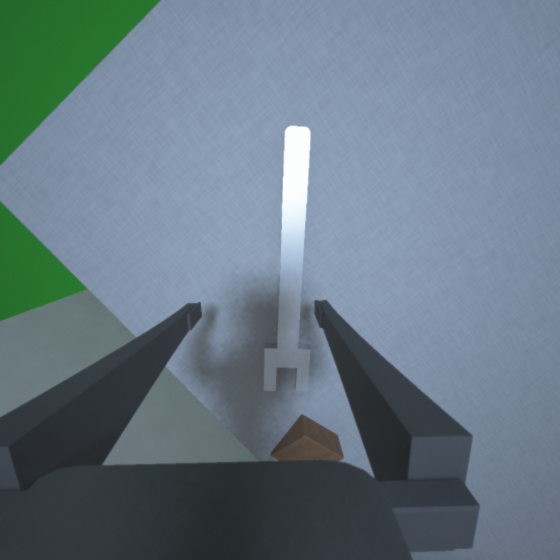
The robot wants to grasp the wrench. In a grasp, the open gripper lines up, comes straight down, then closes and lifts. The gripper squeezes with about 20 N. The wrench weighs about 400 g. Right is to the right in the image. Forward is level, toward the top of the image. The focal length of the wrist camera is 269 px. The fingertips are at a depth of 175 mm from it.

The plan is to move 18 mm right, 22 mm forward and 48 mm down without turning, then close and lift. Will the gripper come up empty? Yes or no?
Yes

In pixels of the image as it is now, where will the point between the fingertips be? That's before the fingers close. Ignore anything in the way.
(283, 262)

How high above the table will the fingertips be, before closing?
17 mm

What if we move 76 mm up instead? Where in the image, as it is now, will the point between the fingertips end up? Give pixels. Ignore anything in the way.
(244, 373)

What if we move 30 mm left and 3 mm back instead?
(212, 311)

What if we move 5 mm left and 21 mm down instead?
(253, 298)

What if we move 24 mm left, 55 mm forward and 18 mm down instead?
(222, 221)

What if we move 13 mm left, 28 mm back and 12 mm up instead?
(236, 357)

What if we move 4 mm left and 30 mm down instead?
(256, 295)

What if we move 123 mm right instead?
(446, 307)

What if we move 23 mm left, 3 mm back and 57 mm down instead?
(235, 290)
